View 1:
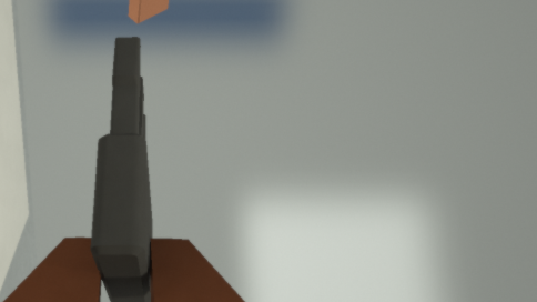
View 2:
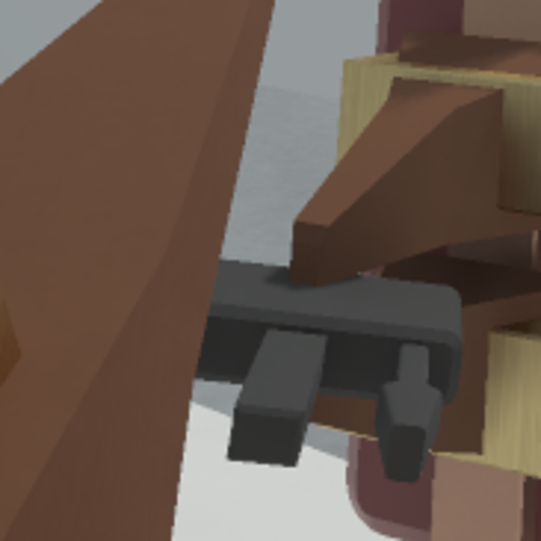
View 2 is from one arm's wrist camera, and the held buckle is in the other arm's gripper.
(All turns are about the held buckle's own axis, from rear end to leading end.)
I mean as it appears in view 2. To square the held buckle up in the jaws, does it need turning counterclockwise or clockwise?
Counterclockwise
